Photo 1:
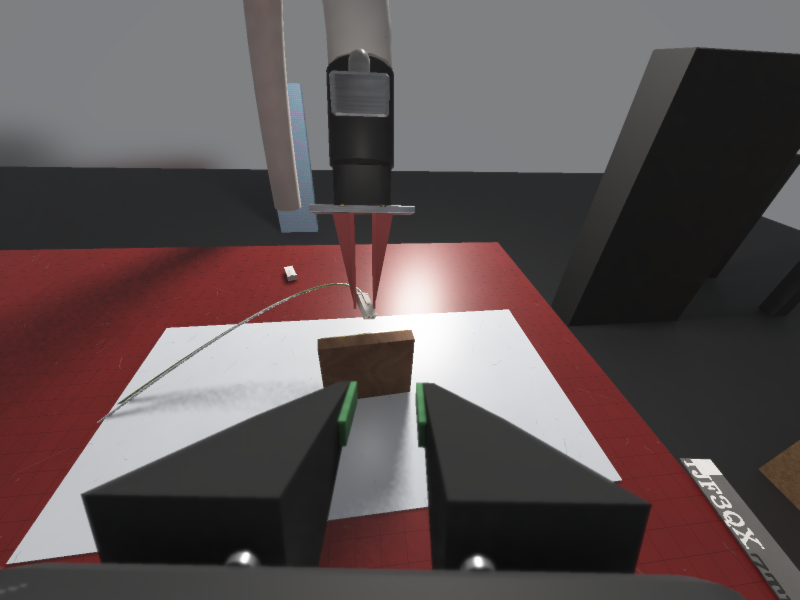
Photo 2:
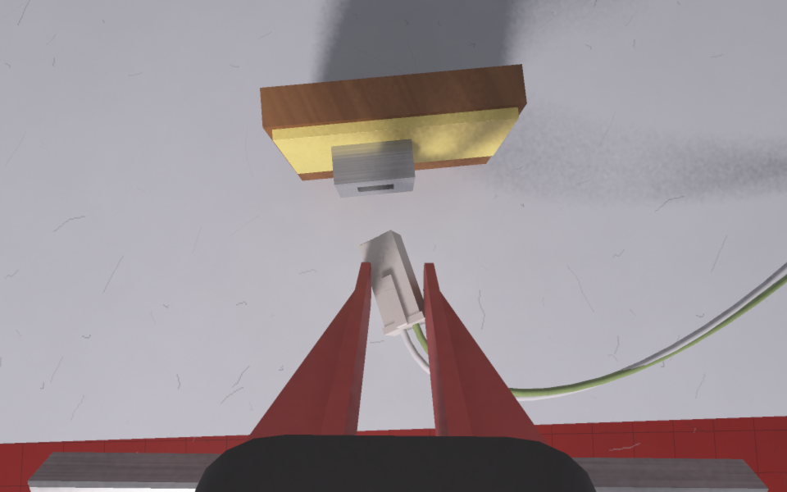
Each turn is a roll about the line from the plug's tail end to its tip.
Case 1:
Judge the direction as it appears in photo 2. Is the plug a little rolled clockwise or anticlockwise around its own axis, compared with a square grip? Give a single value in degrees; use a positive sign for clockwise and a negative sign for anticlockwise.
-26

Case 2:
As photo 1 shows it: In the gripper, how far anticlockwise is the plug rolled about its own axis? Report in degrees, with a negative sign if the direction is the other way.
-26

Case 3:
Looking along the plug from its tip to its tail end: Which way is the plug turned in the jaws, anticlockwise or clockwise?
Clockwise

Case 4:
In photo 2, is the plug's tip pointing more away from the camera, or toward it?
Away

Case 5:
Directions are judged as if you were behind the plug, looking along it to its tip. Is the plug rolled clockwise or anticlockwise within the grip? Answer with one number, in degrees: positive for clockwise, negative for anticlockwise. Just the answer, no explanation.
-26
